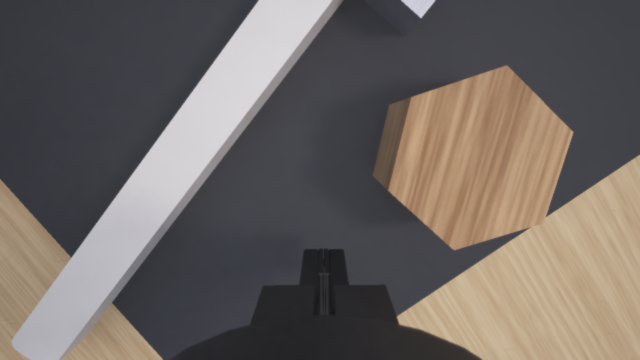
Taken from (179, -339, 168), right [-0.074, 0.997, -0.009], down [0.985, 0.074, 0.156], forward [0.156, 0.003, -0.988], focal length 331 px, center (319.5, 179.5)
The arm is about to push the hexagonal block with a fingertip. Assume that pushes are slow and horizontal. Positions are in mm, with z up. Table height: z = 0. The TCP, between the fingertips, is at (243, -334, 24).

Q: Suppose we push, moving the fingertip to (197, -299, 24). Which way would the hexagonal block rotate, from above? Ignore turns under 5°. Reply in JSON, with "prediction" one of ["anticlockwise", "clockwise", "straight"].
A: {"prediction": "clockwise"}

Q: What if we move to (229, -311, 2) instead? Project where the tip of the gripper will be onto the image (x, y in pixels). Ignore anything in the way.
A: (369, 229)

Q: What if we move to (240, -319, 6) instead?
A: (354, 252)
